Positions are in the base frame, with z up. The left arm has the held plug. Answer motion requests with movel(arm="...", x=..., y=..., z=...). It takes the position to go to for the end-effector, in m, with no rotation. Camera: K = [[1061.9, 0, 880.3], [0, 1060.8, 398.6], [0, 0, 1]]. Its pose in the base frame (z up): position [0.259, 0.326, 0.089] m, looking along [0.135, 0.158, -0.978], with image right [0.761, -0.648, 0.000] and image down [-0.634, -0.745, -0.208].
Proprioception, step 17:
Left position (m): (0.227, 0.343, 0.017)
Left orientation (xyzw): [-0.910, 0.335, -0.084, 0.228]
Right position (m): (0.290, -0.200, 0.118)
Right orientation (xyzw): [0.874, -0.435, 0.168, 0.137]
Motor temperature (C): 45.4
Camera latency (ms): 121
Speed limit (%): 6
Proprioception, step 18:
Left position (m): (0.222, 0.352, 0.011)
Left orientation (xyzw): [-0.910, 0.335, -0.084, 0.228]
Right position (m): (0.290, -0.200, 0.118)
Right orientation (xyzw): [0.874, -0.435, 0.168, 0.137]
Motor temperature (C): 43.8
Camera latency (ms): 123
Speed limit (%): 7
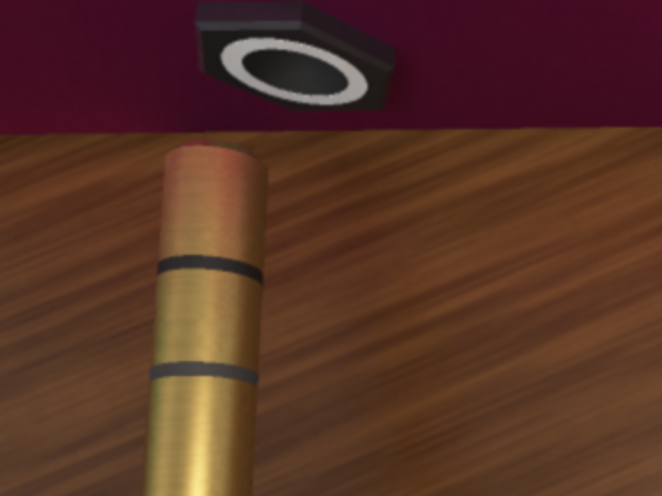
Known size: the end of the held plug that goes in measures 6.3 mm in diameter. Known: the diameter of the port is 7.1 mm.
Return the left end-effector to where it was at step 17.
movel(arm="left", x=0.227, y=0.343, z=0.017)
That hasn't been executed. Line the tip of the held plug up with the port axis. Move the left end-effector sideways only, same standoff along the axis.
movel(arm="left", x=0.225, y=0.349, z=0.010)
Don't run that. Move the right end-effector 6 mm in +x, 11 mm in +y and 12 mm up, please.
movel(arm="right", x=0.296, y=-0.189, z=0.130)
